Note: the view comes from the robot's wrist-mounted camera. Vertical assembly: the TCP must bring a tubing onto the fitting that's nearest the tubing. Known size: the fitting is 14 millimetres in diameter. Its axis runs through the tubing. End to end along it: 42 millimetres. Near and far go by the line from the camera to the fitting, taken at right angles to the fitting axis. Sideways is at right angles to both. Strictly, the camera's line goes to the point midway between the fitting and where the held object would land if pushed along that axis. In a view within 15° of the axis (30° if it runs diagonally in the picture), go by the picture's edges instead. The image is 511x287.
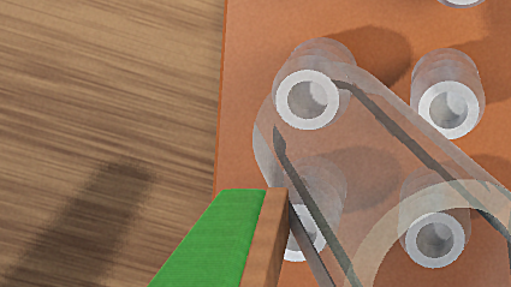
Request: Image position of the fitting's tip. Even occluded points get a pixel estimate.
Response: (307, 100)

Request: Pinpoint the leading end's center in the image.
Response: (325, 129)

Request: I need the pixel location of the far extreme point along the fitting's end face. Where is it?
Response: (295, 127)

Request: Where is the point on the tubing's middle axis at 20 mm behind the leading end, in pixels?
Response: (370, 186)

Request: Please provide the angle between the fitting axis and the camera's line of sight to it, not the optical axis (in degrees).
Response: 18.6°

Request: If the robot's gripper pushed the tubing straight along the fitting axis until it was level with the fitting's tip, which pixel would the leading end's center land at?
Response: (345, 75)

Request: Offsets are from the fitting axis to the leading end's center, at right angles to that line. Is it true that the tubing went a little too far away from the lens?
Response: No

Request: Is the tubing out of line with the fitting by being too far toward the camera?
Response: Yes

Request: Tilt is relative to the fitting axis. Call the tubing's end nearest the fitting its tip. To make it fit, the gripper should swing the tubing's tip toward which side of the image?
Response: Right

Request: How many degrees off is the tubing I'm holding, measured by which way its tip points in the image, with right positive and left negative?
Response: -20.4°
